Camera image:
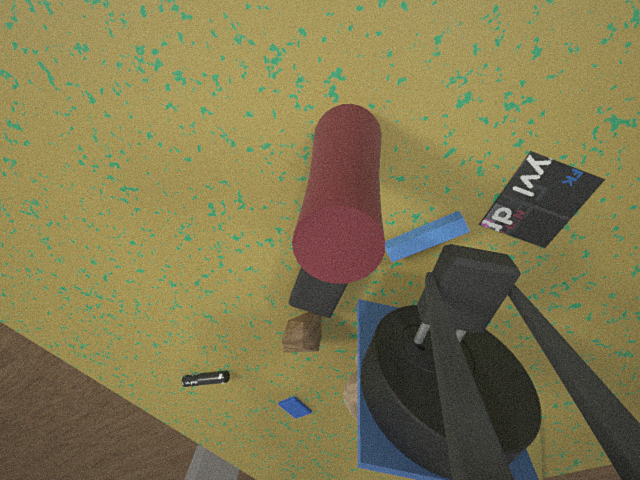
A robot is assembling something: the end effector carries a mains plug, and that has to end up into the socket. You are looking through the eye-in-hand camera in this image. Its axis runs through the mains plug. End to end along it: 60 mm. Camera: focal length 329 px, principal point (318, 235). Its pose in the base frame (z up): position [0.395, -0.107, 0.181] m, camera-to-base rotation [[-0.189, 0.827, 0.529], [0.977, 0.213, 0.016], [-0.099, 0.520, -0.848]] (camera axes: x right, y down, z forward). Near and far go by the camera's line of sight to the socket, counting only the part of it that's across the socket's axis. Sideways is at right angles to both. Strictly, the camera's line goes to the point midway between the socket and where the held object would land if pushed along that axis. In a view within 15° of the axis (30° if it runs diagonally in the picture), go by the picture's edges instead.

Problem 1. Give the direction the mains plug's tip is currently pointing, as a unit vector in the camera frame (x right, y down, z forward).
[-0.17, 0.83, 0.53]
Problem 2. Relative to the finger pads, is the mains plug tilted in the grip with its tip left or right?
left
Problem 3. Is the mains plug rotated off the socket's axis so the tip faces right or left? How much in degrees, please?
1° right
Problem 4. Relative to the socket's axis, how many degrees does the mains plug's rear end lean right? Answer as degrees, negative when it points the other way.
-1
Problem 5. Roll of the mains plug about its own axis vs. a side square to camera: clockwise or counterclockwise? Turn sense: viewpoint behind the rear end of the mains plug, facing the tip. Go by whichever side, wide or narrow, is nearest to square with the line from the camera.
counterclockwise
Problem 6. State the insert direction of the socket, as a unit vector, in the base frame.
[1.00, 0.00, 0.00]
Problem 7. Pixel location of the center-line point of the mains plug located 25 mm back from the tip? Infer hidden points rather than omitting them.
(452, 311)
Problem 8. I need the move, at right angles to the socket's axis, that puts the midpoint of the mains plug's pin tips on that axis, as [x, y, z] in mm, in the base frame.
[0.0, 2.2, 1.6]
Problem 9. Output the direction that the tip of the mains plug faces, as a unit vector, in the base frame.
[1.00, 0.02, 0.00]
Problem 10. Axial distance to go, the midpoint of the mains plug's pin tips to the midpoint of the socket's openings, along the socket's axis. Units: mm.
1.9 mm
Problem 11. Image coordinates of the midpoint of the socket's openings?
(437, 349)
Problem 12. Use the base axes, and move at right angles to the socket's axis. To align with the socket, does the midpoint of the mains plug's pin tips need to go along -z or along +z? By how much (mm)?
1.6 mm +z
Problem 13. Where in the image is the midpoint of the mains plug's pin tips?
(434, 344)
